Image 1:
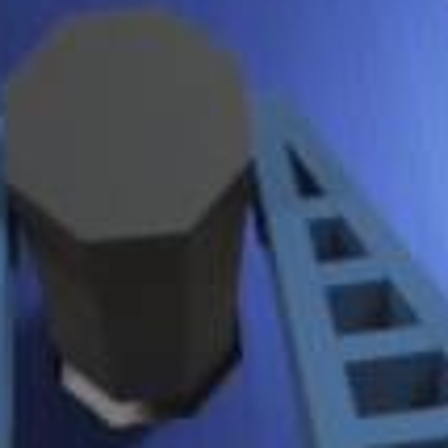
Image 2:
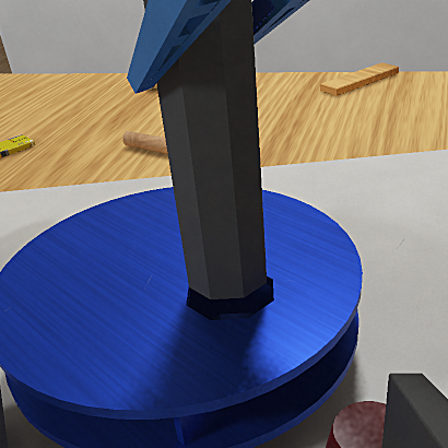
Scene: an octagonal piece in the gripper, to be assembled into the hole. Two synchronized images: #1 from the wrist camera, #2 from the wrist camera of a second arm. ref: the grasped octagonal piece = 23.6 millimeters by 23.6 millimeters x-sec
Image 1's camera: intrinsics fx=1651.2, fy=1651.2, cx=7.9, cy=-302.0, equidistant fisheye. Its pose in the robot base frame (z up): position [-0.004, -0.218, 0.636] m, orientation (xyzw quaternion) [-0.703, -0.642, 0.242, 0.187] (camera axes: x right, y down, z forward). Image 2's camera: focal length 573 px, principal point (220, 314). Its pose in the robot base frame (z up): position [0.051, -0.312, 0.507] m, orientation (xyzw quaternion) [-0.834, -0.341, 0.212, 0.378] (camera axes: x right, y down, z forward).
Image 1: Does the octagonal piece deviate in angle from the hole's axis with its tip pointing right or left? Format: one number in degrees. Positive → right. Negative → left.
0
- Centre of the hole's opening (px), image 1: (145, 331)
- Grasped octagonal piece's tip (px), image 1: (144, 320)
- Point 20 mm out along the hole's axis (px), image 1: (141, 297)
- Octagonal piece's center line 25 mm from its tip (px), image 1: (140, 274)
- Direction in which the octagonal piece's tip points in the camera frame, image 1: [0.10, 0.58, 0.81]
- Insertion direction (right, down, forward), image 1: [0.10, 0.57, 0.81]
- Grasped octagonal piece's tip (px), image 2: (228, 275)
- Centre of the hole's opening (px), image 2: (230, 291)
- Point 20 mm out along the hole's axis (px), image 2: (224, 237)
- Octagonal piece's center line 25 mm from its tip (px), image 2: (220, 202)
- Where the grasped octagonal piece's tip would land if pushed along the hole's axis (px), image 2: (229, 291)
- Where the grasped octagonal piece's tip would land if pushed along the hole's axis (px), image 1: (145, 330)
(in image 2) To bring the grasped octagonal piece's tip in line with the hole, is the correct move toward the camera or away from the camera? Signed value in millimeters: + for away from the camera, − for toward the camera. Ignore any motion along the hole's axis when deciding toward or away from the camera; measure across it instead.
0
